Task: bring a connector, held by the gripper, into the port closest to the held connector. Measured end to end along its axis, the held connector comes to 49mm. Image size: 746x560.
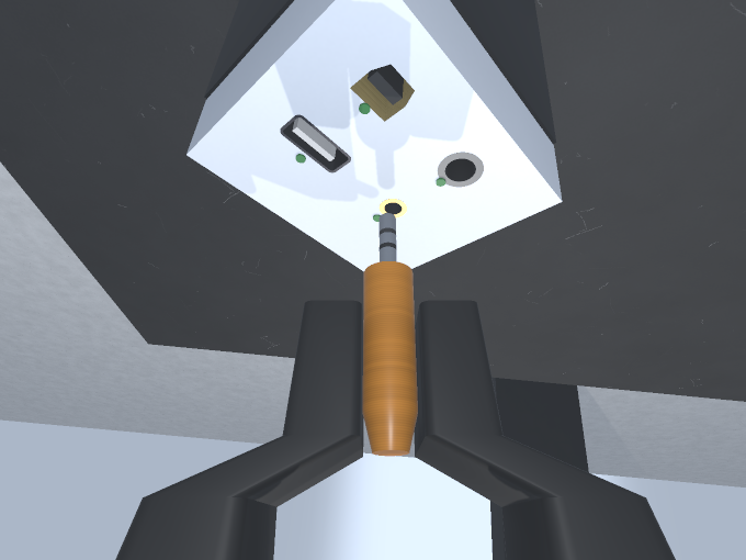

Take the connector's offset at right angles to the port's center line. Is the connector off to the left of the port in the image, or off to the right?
It's off to the left.
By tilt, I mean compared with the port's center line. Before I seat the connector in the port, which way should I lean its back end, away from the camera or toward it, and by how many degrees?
Toward the camera, by 3.9 degrees.
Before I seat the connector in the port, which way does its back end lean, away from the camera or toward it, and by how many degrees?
Away from the camera, by 3.9 degrees.
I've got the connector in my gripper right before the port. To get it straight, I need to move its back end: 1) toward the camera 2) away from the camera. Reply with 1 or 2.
1
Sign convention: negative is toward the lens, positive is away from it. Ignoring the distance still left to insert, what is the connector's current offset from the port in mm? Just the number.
-2.5
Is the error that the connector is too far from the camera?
No
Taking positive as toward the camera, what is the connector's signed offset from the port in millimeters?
+2.5 mm
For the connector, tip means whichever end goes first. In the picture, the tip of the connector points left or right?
left
